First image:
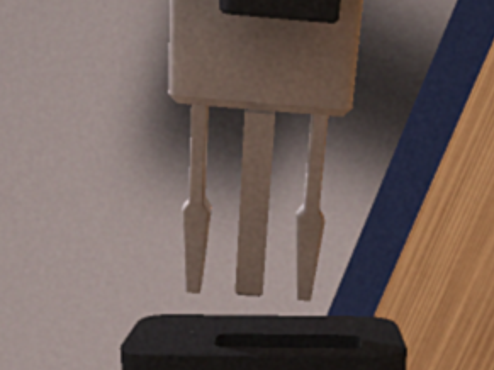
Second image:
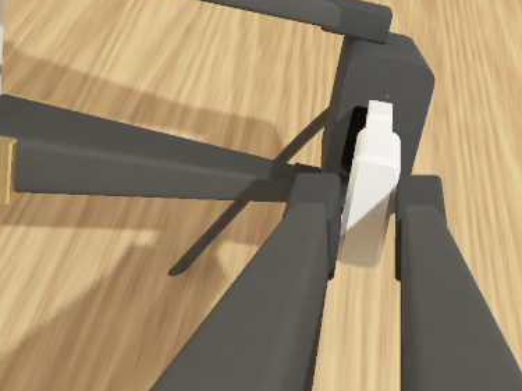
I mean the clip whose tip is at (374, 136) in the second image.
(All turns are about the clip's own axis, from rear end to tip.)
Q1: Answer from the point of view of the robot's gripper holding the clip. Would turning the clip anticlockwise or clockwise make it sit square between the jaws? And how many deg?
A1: 10° anticlockwise
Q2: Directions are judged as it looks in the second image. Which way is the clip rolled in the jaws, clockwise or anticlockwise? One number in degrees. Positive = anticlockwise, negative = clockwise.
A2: -10
